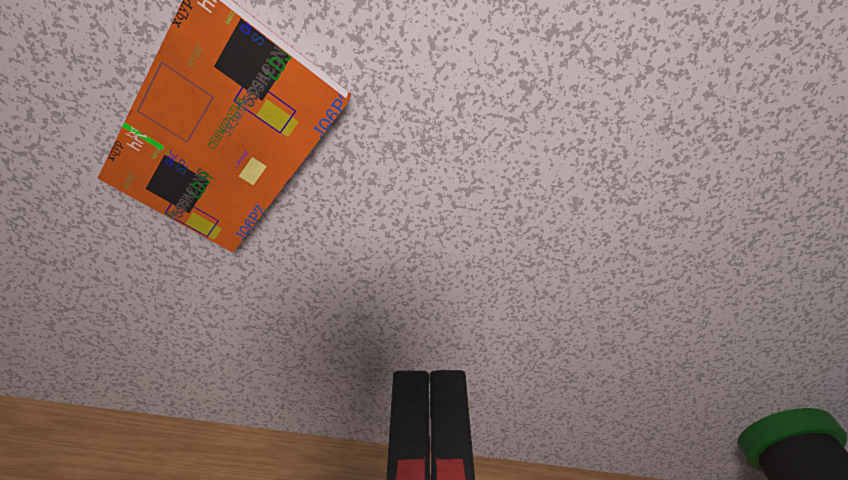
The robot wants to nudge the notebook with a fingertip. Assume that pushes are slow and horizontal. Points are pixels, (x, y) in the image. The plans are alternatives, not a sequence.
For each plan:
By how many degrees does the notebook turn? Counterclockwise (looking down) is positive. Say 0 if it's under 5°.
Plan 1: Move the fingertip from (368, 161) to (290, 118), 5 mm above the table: 14
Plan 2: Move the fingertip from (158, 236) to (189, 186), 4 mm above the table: 0
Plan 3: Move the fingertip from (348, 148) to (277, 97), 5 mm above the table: 22
